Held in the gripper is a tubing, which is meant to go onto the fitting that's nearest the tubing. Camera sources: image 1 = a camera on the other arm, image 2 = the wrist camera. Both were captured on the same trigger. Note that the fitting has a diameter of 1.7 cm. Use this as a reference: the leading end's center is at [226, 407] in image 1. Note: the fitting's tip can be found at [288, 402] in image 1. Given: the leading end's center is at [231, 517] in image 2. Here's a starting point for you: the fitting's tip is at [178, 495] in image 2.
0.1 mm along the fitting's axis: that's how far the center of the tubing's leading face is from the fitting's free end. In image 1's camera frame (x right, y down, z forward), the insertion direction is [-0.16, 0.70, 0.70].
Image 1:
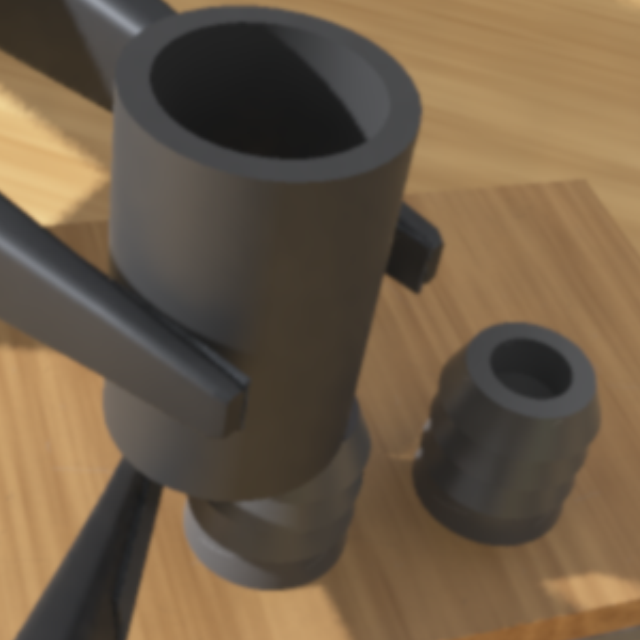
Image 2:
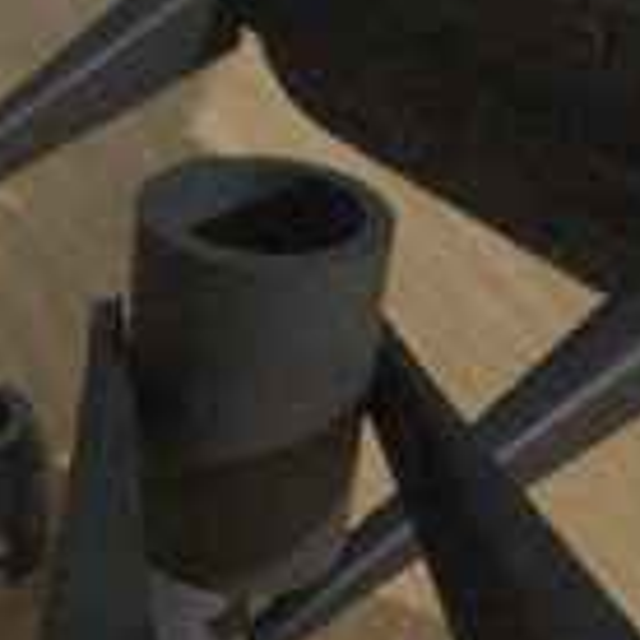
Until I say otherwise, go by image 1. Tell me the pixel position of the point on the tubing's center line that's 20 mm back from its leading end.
[249, 239]
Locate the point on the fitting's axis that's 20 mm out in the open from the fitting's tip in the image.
[320, 237]
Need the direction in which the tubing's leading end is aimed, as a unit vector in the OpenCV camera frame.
[-0.16, 0.70, 0.70]
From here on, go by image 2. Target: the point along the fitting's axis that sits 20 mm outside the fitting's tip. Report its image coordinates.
[192, 328]
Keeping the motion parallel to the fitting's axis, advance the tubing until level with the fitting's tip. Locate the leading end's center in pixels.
[230, 519]
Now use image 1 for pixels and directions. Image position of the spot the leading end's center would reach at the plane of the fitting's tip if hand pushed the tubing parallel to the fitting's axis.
[226, 408]
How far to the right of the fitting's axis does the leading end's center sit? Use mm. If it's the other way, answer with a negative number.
-5.6
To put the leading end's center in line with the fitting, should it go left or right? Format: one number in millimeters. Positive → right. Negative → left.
+5.6
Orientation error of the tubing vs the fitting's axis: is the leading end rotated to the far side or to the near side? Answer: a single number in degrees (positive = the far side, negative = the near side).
0
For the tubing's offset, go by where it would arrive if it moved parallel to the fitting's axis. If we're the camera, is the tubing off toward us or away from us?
toward us
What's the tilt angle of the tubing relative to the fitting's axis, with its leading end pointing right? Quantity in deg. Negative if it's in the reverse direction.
0
